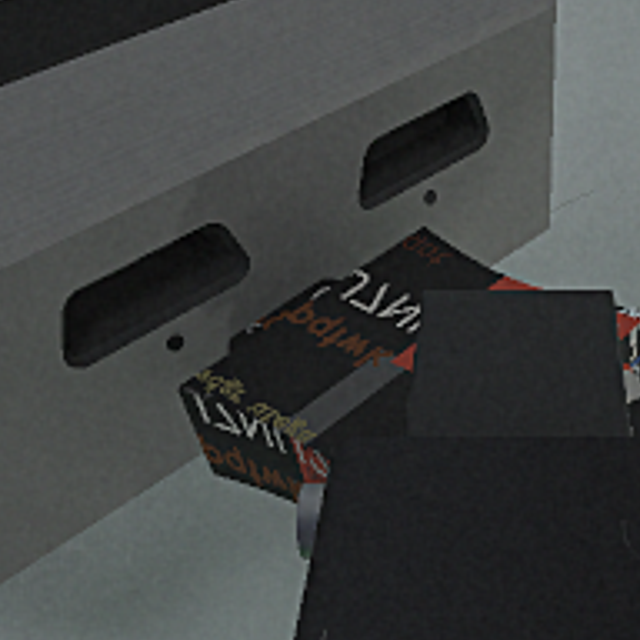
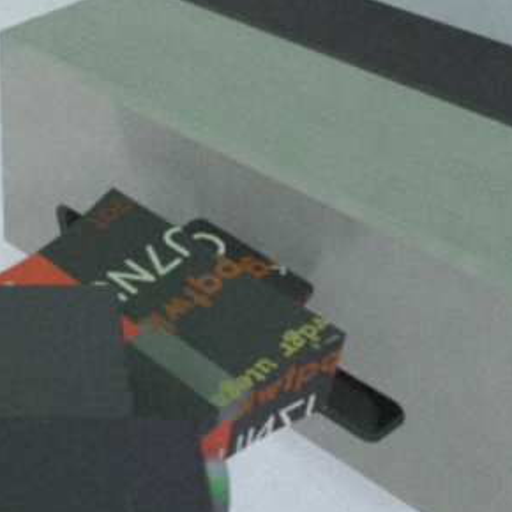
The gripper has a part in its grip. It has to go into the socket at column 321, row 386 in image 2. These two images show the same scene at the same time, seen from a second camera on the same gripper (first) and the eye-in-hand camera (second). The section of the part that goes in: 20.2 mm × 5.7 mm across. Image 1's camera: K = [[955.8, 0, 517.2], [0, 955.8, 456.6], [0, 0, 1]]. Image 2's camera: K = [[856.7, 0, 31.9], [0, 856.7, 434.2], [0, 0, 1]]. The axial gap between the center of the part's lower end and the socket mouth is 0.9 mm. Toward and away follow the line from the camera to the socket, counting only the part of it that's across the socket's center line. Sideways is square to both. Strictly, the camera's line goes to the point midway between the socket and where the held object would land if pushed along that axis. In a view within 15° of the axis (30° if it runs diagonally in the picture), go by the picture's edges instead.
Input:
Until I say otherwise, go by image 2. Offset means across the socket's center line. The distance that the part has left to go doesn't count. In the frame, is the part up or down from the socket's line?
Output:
It's up from the line in the frame.
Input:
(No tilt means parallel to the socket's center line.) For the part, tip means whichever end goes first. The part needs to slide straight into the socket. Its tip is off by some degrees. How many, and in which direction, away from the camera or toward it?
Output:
7 degrees, toward the camera.
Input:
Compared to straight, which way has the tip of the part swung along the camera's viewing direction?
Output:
Toward the camera
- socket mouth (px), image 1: [156, 290]
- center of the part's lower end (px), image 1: [284, 324]
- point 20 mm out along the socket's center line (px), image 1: [271, 376]
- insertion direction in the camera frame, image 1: [-0.74, -0.50, 0.45]
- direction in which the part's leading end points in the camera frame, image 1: [-0.77, -0.39, 0.50]
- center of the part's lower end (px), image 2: [253, 265]
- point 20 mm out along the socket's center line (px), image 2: [226, 462]
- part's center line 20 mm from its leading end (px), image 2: [141, 341]
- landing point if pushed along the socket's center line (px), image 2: [257, 263]
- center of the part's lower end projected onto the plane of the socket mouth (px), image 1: [280, 321]
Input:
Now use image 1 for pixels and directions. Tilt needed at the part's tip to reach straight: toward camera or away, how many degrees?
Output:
Toward, 4°
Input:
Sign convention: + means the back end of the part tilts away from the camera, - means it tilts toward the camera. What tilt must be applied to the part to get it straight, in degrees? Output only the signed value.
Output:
+4
